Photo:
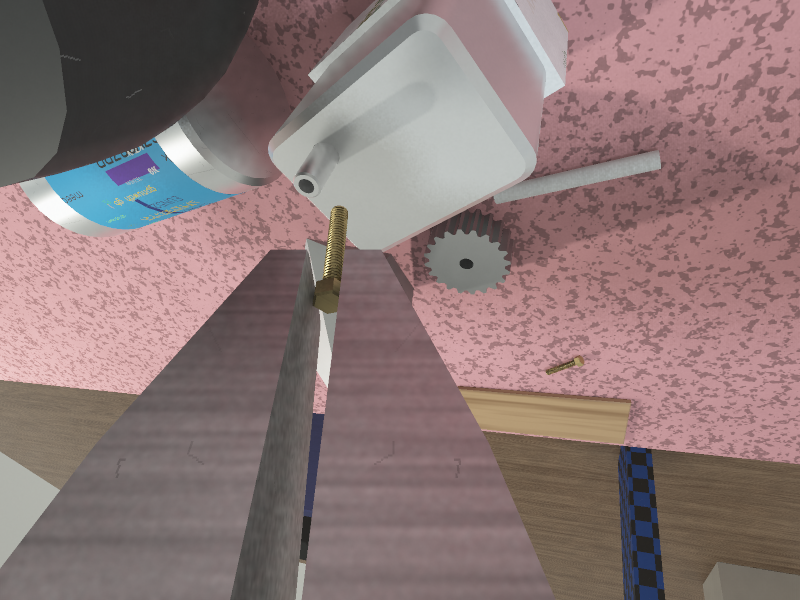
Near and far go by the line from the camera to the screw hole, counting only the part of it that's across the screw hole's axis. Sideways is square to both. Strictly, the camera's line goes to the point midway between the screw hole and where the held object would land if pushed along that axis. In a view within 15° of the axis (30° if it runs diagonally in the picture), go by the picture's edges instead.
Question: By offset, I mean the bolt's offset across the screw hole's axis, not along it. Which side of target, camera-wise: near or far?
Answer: Near.
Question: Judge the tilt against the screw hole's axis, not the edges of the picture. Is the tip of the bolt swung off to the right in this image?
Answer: No.
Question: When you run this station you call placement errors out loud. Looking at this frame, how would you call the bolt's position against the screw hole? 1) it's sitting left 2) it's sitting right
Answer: 2
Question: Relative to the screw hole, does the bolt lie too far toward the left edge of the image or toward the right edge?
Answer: It lies too far toward the right edge.
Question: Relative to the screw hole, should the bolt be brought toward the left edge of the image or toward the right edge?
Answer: It should be brought toward the left edge.
